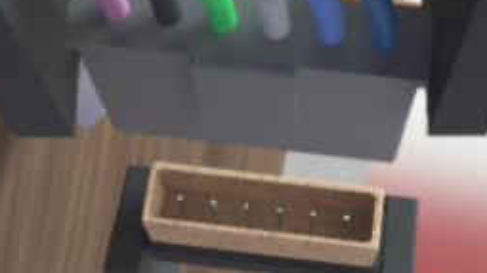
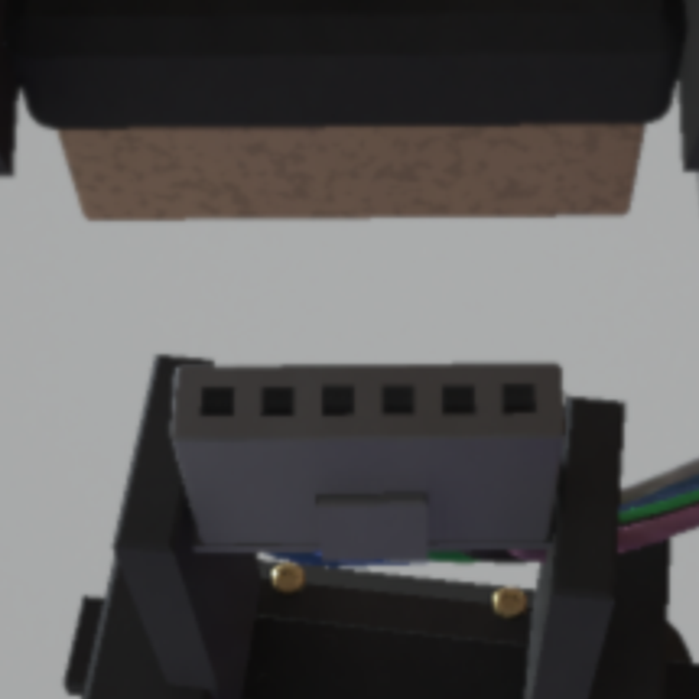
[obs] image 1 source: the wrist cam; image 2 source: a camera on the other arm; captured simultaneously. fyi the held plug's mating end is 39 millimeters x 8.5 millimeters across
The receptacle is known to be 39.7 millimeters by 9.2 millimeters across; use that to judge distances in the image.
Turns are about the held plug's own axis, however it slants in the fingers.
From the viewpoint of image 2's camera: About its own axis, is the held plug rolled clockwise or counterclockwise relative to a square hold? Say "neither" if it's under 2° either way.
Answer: Counterclockwise

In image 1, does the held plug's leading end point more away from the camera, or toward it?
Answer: Away

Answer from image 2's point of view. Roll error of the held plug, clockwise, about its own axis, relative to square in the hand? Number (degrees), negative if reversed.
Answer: -7

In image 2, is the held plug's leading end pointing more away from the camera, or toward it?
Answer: Toward
